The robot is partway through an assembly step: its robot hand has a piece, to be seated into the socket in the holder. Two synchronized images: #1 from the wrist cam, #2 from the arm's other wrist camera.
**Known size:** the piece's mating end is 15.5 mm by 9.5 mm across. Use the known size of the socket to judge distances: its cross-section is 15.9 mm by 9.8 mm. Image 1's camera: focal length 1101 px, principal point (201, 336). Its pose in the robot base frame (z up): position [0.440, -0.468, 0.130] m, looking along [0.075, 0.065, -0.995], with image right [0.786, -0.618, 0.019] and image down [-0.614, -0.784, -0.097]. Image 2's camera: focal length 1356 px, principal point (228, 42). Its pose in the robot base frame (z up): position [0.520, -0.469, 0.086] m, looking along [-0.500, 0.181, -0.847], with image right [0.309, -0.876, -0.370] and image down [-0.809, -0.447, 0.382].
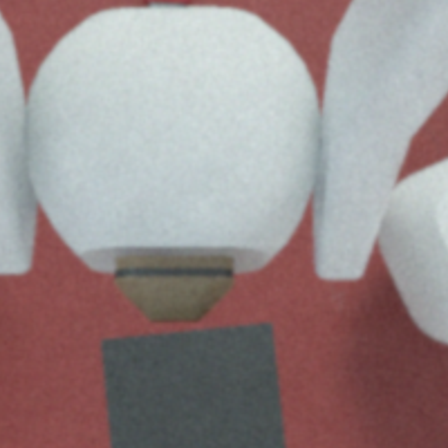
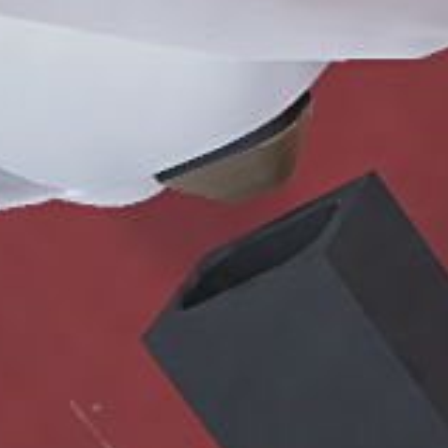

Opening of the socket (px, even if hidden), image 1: (186, 336)
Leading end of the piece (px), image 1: (174, 321)
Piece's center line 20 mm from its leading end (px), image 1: (175, 171)
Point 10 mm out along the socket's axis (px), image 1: (178, 256)
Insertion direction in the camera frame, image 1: [0.10, 0.99, -0.09]
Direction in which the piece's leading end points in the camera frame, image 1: [0.00, 1.00, -0.10]
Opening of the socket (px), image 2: (257, 254)
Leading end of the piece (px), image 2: (261, 185)
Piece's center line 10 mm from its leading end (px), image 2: (206, 92)
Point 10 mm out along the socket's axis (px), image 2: (189, 160)
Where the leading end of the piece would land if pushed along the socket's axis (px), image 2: (280, 211)
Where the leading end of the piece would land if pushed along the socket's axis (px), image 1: (177, 343)
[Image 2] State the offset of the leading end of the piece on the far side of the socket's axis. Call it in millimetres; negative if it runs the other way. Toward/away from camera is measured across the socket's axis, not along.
7.4
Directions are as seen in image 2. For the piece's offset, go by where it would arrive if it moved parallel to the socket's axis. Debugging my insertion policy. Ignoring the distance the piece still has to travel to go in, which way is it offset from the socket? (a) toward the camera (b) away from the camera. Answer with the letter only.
b
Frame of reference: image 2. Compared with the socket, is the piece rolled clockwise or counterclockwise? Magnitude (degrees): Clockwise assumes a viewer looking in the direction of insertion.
2.0 degrees clockwise
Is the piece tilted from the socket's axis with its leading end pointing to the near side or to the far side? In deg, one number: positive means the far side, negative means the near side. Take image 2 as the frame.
3.2
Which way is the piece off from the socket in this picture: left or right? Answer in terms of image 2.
right
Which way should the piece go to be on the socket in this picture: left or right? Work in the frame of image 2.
left
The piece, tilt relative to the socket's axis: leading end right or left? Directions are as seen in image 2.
Left
